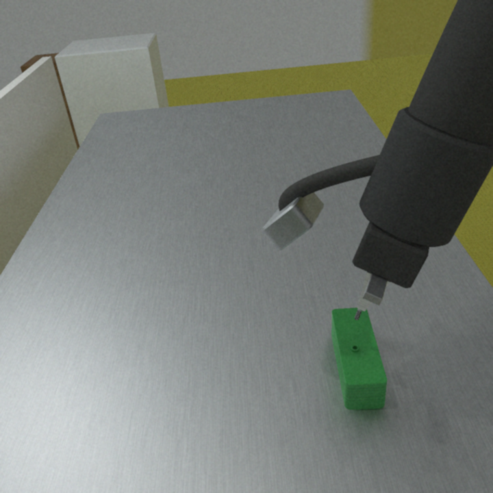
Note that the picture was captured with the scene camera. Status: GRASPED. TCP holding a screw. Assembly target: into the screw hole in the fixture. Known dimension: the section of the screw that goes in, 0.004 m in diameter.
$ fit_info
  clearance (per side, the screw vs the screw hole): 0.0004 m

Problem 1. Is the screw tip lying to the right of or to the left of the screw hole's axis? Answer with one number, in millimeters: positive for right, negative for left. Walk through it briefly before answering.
Tip at (356, 318), screw hole at (355, 347)
Gap along the axis ≈ 34.9 mm
Pushed straight in, it lands at (355, 346)
Its miss has a component of 0.3 px right
Scale that way ≈ 1.11 px/mm
Offset = 0.3 / 1.11 = 0.3 mm
So: 0.3
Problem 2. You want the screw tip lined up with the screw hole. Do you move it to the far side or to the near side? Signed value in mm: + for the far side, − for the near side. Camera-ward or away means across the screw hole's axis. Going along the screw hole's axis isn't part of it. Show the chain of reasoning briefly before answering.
Tip at (356, 318), screw hole at (355, 347)
Gap along the axis ≈ 34.9 mm
Pushed straight in, it lands at (355, 346)
Its miss has a component of 0.8 px to the far side
Scale that way ≈ 0.77 px/mm
Offset = 0.8 / 0.77 = 1.0 mm
So: -1.0
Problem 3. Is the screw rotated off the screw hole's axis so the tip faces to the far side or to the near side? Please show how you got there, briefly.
If it were straight, the screw would be seen about 49° from end-on
It's seen about 32° from end-on
Its tail end leans 49 - 32 = 17° to the near side, so its tip points to the far side
So: Far side
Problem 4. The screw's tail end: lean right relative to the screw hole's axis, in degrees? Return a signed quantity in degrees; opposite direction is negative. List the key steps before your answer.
Tip at (356, 318)
10 mm back along its center line: (358, 312)
If it were straight, that would be at (357, 309)
The difference has a component of 2.0 px right
At about 1.17 px/mm, that's 2.0 / 1.17 = 1.7 mm
Its tail end leans asin(1.7 / 10) = 10° that way, so its tip points left
So: 10
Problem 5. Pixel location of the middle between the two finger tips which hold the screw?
(362, 305)
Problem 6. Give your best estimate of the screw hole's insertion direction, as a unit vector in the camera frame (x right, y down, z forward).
[0.08, 0.83, 0.55]
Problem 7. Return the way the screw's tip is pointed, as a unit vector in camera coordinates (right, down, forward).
[-0.02, 0.61, 0.79]
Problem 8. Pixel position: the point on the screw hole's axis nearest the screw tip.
(356, 319)
